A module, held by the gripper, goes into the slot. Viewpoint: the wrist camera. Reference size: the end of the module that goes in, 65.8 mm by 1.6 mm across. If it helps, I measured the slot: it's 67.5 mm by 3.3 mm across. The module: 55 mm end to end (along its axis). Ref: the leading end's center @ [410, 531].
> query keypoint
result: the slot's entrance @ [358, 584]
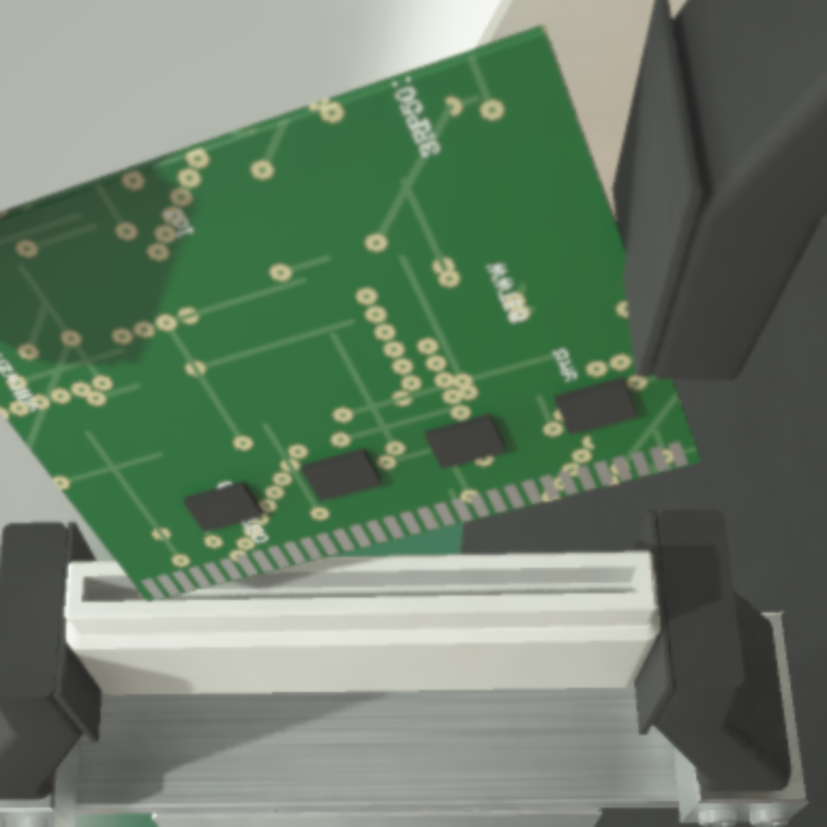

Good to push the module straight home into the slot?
Not yet. Tilt the module's back end 19 deg to the right and 22 deg toward the viewer, pivoting on its leading end. Roll it 3 deg clockwise, as seen from its back end. Shift the module 6.3 mm to the left. Then guide it straight in.

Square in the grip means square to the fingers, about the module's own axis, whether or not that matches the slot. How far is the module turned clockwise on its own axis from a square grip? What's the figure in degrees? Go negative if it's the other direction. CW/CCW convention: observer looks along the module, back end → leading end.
1

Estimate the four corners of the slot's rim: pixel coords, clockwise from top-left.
[83, 576], [637, 566], [639, 592], [81, 602]

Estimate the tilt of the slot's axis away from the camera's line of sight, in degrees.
19

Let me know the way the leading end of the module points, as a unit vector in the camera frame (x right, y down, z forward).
[0.38, 0.69, 0.62]

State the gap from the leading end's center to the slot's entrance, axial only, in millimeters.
15.8

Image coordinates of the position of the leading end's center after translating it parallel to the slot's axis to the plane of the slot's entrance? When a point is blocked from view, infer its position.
[410, 577]
